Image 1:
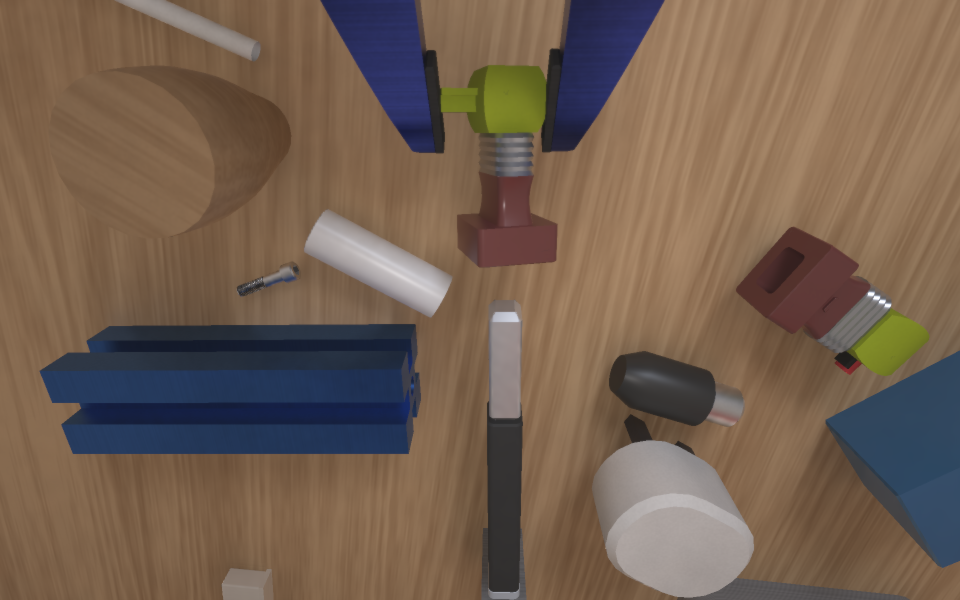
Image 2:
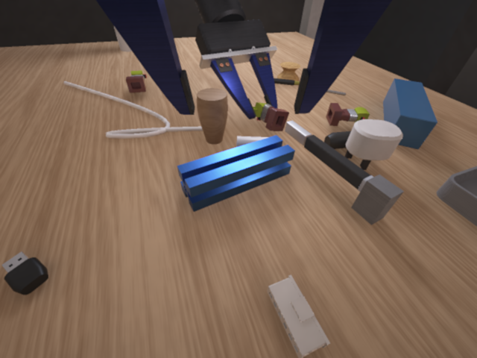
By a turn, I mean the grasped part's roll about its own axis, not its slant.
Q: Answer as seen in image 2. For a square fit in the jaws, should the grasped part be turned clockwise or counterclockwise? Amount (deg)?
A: 17° counterclockwise

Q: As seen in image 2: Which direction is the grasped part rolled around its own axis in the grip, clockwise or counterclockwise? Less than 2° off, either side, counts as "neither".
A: clockwise

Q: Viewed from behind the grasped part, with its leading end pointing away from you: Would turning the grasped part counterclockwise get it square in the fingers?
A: no

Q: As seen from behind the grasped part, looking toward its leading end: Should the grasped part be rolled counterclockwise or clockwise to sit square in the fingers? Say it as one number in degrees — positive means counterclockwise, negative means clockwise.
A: -17
